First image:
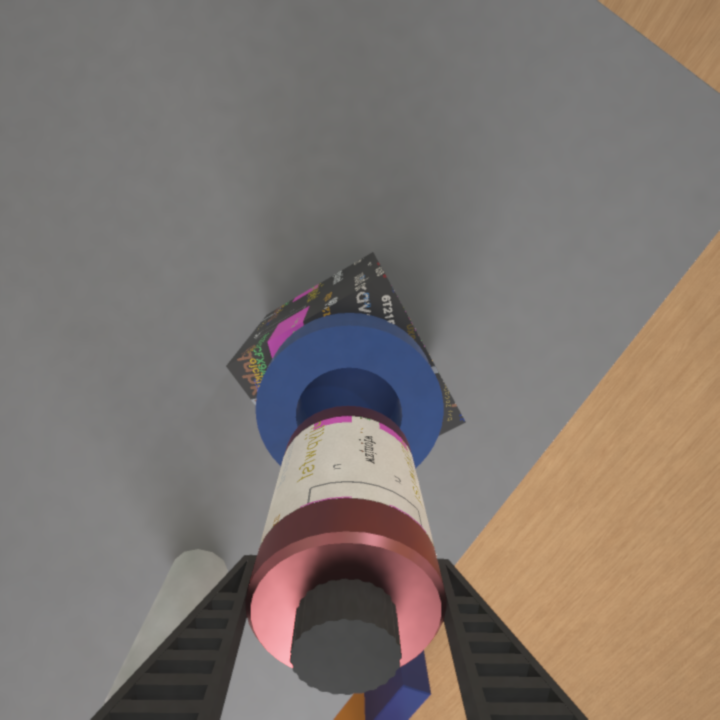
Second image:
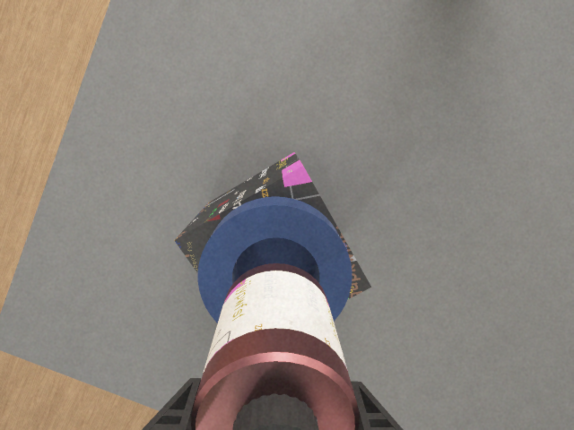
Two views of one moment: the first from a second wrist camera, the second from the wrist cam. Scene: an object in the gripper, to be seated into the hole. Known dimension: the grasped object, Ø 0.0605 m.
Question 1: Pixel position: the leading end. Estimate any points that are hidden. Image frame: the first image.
x=348, y=460
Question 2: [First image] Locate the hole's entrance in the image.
x=349, y=417
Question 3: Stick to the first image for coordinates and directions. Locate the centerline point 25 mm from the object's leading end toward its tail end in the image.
x=348, y=494
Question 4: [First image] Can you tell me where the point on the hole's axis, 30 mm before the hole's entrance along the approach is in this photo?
x=348, y=445
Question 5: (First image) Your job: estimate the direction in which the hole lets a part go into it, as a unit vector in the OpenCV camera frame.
[-0.02, -0.35, 0.94]
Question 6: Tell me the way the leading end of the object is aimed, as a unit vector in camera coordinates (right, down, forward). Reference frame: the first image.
[-0.02, -0.35, 0.94]
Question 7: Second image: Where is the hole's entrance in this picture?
x=276, y=279
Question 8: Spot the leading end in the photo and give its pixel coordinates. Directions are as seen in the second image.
x=276, y=310
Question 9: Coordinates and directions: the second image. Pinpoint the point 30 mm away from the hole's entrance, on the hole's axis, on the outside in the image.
x=275, y=300
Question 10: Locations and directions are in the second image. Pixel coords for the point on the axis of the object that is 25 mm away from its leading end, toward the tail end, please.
x=276, y=336
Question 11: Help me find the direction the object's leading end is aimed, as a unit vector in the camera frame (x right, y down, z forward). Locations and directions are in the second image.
[-0.03, -0.26, 0.97]
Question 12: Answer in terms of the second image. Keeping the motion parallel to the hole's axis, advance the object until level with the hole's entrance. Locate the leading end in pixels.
x=276, y=278
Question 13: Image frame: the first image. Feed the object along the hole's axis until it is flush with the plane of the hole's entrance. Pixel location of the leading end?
x=348, y=417
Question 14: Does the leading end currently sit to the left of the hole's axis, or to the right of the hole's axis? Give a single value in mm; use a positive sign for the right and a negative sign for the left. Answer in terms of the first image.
0
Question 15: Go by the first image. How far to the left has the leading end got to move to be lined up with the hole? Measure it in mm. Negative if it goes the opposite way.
0
